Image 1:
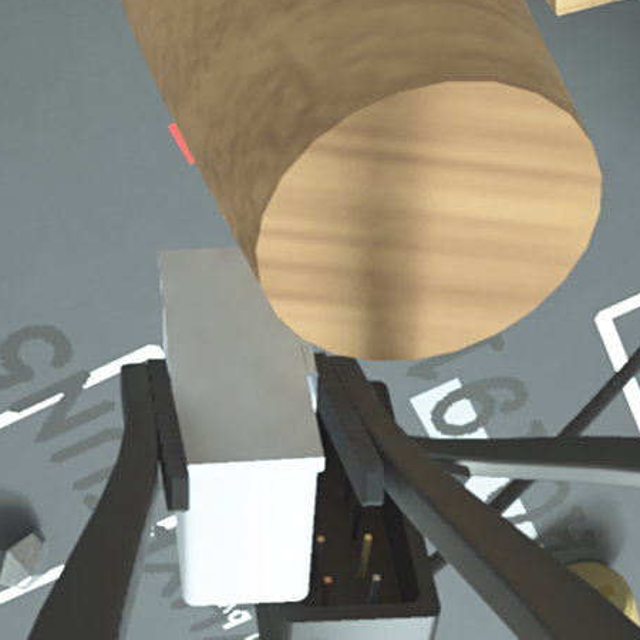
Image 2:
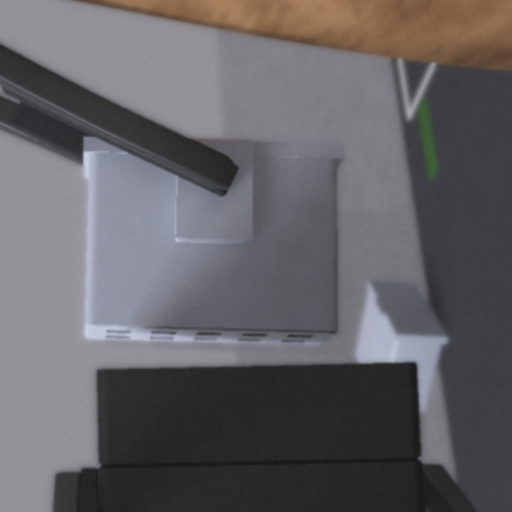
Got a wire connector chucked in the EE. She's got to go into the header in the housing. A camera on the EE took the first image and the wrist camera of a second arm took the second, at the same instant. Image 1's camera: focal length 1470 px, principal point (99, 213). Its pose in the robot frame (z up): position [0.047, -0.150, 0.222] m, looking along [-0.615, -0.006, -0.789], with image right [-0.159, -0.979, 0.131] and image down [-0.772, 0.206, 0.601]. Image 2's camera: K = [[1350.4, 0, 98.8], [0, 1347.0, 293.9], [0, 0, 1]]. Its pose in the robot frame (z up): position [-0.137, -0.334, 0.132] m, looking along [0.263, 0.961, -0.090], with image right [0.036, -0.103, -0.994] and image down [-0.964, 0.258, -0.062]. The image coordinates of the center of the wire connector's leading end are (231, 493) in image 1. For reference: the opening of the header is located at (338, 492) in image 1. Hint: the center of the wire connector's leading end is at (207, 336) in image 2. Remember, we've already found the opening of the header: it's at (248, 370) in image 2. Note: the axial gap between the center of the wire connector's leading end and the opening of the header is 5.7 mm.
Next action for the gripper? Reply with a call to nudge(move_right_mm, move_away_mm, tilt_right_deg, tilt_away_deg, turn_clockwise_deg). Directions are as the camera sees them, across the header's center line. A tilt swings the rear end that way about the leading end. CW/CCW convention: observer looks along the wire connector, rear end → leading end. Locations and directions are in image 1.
nudge(13.2, 6.7, 2, -2, 0)
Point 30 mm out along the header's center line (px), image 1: (361, 330)
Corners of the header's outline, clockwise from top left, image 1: (264, 396), (373, 391), (422, 602), (297, 607)
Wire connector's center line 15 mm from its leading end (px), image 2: (209, 227)
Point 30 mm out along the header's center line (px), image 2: (240, 133)
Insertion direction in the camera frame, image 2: [0.02, 0.99, -0.13]
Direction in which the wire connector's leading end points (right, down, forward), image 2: [-0.02, 0.99, -0.15]
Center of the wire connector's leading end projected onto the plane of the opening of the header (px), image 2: (208, 378)
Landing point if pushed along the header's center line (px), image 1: (229, 520)
